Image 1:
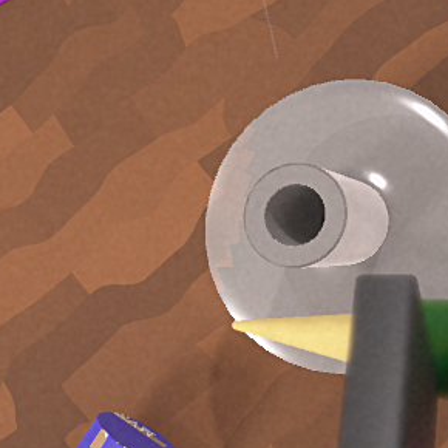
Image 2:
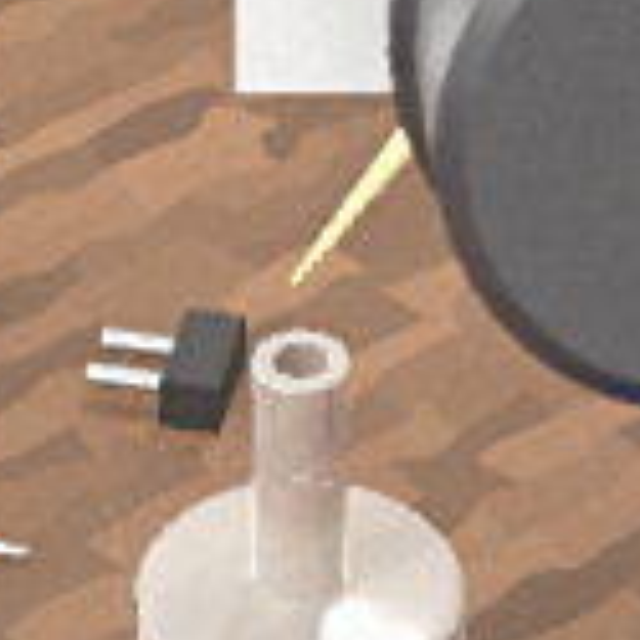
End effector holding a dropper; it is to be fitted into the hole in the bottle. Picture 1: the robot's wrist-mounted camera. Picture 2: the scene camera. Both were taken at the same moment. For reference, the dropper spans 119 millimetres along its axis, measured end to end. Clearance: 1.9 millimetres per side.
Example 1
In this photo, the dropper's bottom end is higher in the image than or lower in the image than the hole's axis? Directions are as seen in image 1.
lower
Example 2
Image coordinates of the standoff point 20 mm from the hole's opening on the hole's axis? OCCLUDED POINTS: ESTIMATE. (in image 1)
(264, 210)
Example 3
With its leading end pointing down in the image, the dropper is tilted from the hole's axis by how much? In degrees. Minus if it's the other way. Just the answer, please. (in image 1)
1
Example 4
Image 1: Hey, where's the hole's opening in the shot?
(294, 214)
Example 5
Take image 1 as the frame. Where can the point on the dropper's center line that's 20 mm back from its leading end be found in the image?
(292, 331)
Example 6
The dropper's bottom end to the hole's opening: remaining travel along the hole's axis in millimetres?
28 mm
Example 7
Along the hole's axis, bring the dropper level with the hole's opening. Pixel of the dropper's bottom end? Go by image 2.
(294, 418)
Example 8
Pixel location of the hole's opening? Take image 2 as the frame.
(300, 360)
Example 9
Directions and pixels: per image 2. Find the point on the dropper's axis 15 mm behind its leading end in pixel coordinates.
(347, 216)
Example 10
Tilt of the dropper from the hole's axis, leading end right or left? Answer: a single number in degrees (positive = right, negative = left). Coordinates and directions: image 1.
-33
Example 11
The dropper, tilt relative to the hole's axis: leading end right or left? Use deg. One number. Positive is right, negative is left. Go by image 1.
-33
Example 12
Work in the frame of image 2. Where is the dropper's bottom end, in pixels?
(294, 282)
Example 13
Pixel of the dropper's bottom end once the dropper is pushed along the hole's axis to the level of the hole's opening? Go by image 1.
(284, 313)
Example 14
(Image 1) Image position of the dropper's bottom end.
(236, 324)
